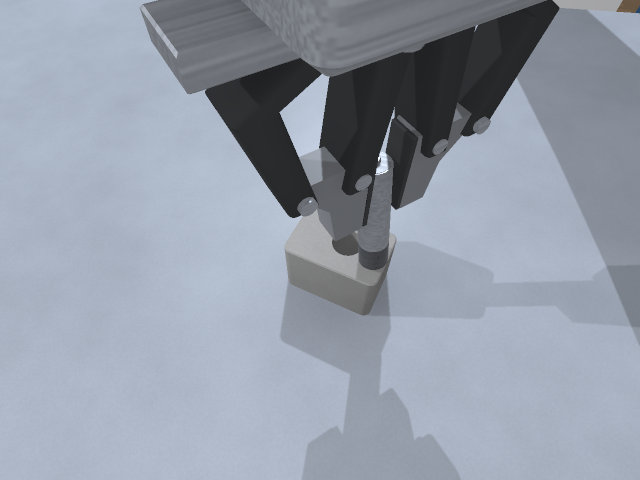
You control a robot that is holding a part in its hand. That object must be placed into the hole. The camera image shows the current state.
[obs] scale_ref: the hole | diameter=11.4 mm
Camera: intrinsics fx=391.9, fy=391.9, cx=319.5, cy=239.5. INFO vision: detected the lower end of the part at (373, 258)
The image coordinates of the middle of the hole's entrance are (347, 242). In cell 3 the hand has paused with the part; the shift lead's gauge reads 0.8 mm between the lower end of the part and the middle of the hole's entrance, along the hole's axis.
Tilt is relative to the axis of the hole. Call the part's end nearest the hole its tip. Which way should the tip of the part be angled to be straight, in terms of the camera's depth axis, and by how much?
Away from the camera, 4°
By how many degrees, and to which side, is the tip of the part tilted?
7° to the right
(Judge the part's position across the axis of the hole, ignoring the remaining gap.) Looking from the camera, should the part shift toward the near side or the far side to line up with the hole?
Far side
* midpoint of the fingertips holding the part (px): (372, 207)
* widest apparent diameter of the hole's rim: 31 px
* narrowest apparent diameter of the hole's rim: 25 px
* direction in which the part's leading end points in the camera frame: [0.10, 0.64, 0.77]
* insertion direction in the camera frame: [-0.01, 0.57, 0.82]
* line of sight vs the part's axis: 37°
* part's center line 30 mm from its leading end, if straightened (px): (385, 205)
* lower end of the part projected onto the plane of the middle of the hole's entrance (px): (372, 259)
